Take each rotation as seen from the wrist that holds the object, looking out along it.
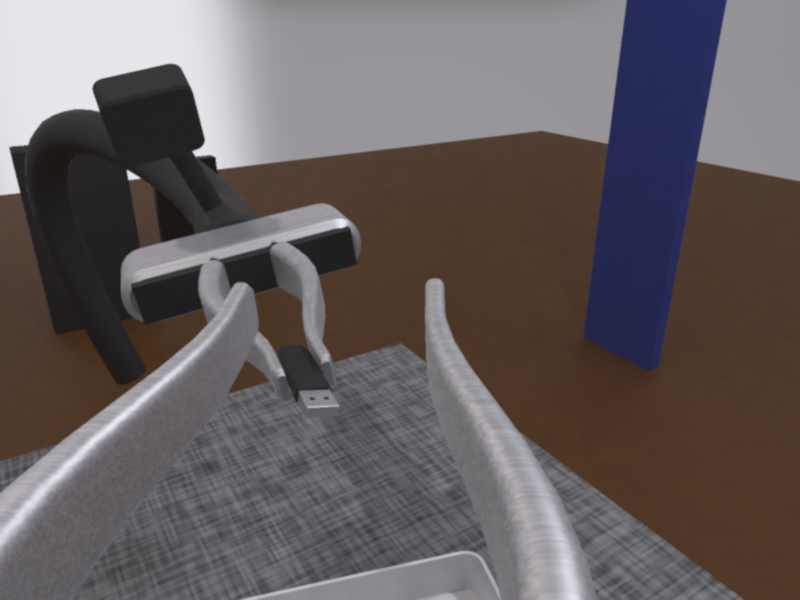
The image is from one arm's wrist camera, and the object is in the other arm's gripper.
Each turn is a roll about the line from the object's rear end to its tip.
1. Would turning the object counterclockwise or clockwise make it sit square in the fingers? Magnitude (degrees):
Clockwise, 19°
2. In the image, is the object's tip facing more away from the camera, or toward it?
Toward
